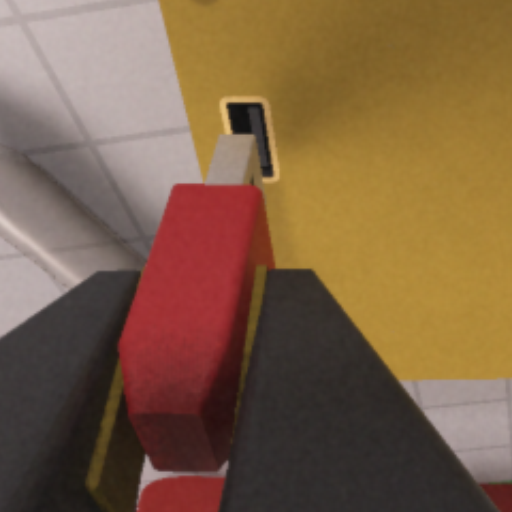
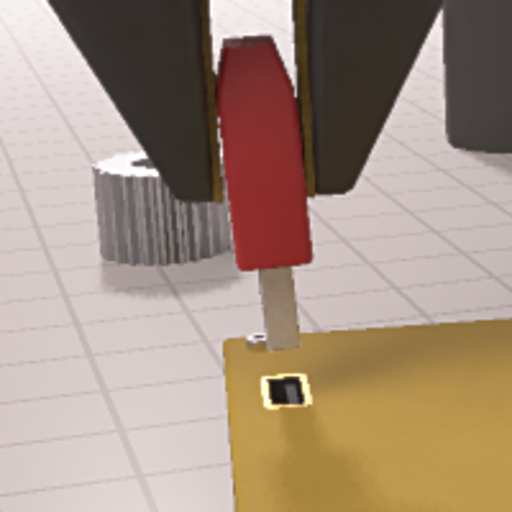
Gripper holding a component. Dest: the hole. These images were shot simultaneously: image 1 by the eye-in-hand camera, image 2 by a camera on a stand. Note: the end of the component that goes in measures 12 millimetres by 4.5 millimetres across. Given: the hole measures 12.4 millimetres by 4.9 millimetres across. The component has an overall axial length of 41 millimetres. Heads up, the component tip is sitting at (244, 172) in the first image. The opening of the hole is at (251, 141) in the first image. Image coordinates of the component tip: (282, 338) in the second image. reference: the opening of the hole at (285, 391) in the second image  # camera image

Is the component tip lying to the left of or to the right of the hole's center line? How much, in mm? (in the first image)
0.2 mm left
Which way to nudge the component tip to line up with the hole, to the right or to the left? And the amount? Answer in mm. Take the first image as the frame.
0.2 mm right
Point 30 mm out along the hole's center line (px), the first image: (223, 305)
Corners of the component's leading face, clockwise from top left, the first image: (219, 132), (255, 133), (267, 208), (234, 207)
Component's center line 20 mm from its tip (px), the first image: (216, 283)
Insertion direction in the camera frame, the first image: [-0.02, -0.77, 0.63]
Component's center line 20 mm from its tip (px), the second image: (266, 198)
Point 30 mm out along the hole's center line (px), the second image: (272, 181)
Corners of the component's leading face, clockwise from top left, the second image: (264, 328), (295, 324), (301, 348), (268, 352)
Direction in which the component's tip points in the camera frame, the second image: [0.07, 0.95, 0.31]
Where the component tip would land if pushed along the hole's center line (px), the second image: (285, 389)
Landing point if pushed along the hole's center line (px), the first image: (250, 137)
